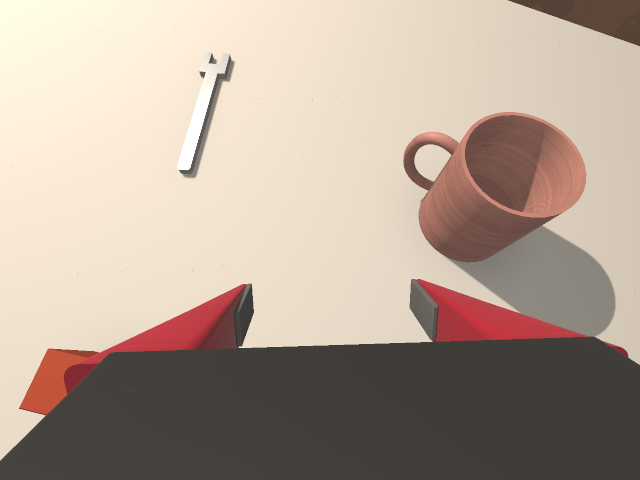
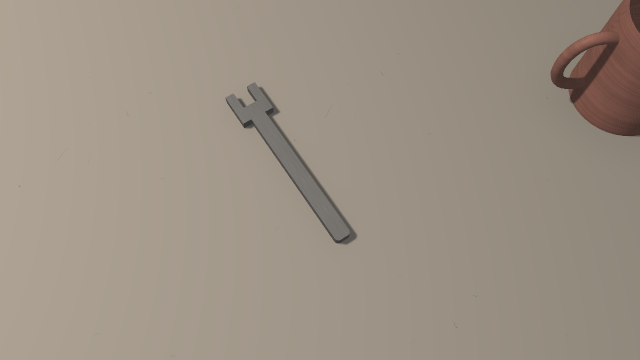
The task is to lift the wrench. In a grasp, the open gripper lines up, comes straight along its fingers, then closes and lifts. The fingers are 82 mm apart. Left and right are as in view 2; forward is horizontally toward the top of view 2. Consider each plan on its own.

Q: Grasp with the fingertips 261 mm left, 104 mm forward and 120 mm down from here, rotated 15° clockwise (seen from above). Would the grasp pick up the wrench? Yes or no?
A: Yes

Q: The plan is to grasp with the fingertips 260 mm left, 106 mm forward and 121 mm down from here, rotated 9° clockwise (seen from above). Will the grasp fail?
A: No.

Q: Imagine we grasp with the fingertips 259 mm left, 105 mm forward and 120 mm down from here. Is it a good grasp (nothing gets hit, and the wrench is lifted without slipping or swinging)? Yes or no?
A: Yes

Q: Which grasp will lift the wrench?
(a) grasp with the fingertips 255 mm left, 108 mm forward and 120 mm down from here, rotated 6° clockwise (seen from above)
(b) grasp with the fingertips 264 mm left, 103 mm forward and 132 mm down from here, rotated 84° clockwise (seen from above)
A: (a)

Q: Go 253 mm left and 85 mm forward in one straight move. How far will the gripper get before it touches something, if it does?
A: All the way

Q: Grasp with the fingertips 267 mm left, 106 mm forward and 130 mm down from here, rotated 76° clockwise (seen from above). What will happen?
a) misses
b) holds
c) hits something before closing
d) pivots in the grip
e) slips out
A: c
